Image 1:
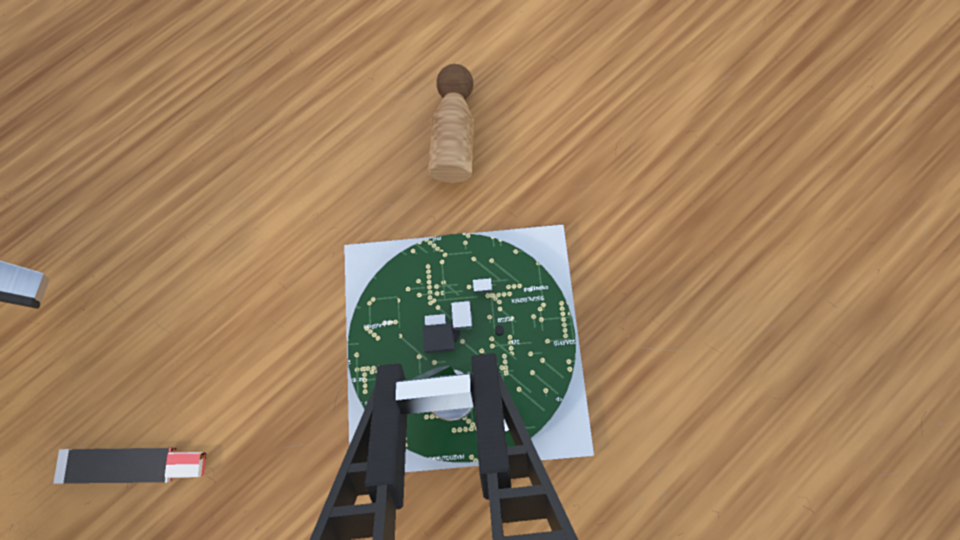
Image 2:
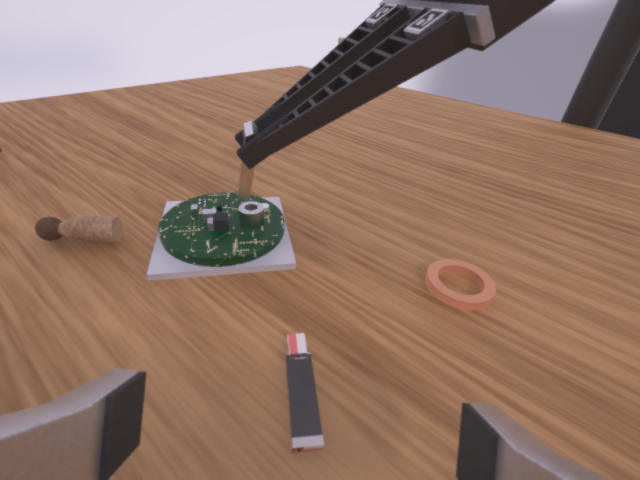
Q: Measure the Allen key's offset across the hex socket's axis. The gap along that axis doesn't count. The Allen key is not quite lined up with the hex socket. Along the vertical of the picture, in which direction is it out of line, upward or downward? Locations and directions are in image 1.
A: Upward
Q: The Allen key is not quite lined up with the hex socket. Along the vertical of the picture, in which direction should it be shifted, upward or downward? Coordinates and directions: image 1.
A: Downward
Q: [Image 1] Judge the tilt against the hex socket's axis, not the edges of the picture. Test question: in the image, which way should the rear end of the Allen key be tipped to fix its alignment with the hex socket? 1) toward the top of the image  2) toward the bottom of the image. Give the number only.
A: 1
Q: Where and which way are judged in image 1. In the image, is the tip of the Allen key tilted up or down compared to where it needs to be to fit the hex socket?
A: up
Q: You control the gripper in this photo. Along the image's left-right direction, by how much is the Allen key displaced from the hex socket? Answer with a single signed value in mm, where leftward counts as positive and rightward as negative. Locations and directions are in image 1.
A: +0.8 mm
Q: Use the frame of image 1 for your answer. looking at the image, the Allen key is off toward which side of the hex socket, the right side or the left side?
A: the left side
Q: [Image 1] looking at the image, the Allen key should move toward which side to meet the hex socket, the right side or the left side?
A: the right side
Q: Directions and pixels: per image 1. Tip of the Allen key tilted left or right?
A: Right
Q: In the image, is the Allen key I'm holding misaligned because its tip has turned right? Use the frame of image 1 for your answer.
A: Yes
